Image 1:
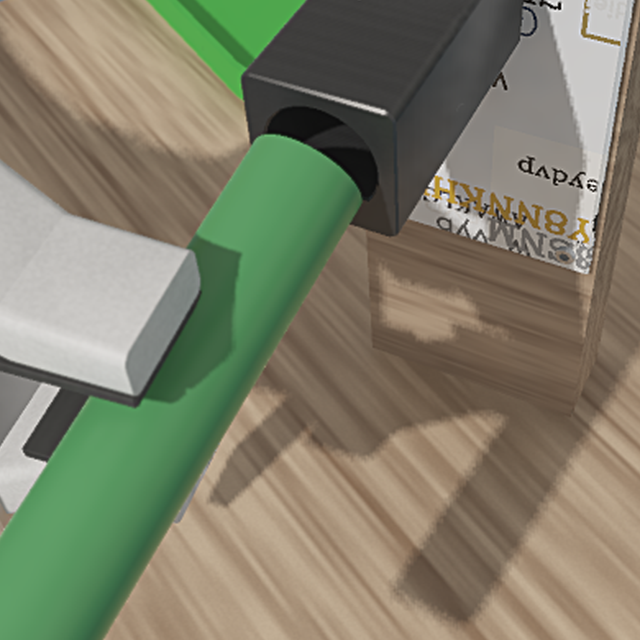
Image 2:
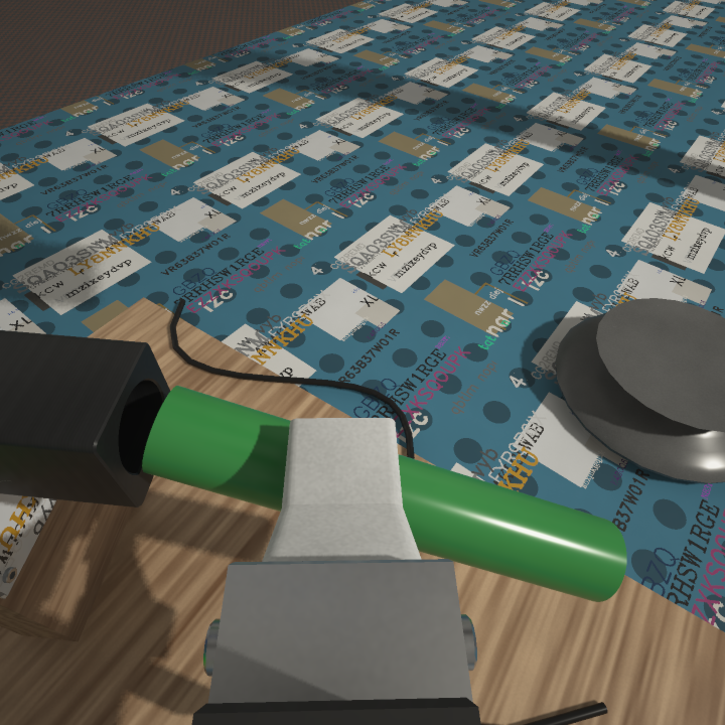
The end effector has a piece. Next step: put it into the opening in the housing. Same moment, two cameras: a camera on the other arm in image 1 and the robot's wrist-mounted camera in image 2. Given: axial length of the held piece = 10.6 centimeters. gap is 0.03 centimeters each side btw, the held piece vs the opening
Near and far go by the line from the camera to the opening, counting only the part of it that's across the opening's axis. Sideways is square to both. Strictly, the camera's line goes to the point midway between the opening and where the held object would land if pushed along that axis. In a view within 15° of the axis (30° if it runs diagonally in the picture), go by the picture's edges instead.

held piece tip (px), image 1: [307, 174]
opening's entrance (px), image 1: [320, 159]
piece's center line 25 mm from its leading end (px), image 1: [226, 305]
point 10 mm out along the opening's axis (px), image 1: [290, 199]
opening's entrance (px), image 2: [144, 426]
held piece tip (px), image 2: [162, 428]
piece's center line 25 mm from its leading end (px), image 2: [274, 461]
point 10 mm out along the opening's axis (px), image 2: [189, 430]
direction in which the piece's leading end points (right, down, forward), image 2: [-0.94, -0.31, -0.13]
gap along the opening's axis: 4.1 mm
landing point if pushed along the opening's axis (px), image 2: [143, 426]
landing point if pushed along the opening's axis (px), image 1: [319, 158]
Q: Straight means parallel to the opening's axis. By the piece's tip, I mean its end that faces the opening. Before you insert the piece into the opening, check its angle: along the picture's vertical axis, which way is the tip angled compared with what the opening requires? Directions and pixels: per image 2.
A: Up
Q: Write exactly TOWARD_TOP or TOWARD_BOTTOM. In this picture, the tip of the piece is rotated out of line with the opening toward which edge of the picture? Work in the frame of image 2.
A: TOWARD_TOP
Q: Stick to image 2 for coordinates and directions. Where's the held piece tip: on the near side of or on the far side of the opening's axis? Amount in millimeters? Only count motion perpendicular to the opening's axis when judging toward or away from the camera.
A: 0.2 mm to the near side
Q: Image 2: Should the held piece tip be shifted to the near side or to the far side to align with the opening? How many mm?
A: 0.2 mm to the far side
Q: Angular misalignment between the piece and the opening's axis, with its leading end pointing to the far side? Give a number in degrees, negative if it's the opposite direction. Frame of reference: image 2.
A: -12
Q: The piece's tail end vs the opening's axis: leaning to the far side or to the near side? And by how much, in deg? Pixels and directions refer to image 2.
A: 12° to the far side
